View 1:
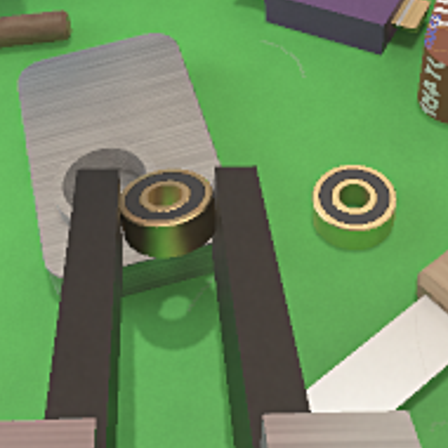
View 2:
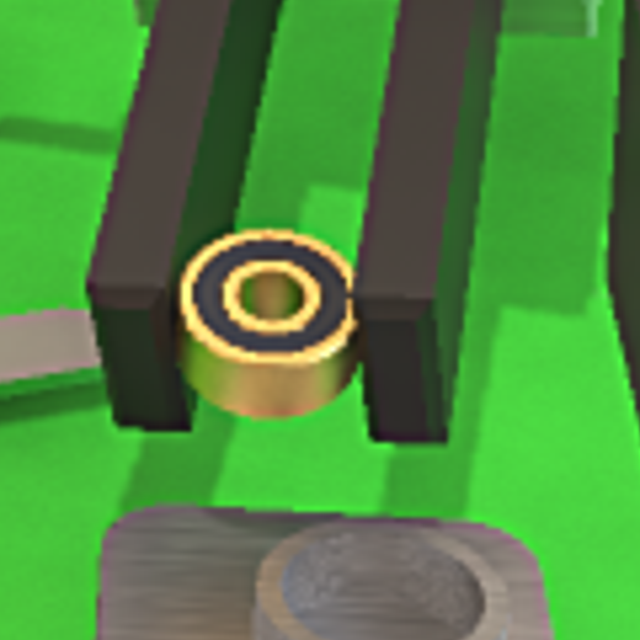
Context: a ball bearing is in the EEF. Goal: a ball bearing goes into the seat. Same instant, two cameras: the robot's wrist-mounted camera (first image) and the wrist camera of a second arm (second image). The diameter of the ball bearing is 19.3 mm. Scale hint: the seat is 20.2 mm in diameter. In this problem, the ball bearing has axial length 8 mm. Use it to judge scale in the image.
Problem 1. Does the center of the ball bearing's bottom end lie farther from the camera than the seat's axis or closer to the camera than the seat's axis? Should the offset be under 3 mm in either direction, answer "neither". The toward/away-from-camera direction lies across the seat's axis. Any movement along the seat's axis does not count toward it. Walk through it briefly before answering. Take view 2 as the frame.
View 2: bottom at (268, 348), seat at (382, 592)
View 1: bottom at (170, 226), seat at (104, 180)
Let g be the gap along the axis, d the offset away from view 2's camera, and s the offset to the right in view 2
s ≈ -13.9 mm
In view 2 it looks 23.2 mm out along the axis: 0.82 g + 0.58 d + 0.02 s = 23.2
In view 1 it looks -12.9 mm out along the axis: 0.64 g - 0.76 d + 0.11 s = -12.9
Solving: g = 11.3 mm, d = 24.5 mm
Answer: farther

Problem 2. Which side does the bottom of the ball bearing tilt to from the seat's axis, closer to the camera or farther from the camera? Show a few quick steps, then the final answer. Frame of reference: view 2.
If it were straight, the ball bearing would be seen about 59° from end-on
It's seen about 42° from end-on
Its top leans 59 - 42 = 17° closer to the camera, so its bottom points farther from the camera
Answer: farther
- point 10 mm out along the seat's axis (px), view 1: (96, 153)
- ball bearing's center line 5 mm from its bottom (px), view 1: (167, 207)
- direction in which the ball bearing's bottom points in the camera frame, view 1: [0.14, 0.85, 0.51]
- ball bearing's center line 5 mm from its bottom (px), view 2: (270, 315)
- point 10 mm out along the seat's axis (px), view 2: (392, 506)
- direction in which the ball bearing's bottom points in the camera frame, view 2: [-0.02, 0.79, 0.61]
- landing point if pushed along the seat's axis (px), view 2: (260, 441)
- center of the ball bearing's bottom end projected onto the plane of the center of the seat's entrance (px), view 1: (177, 257)
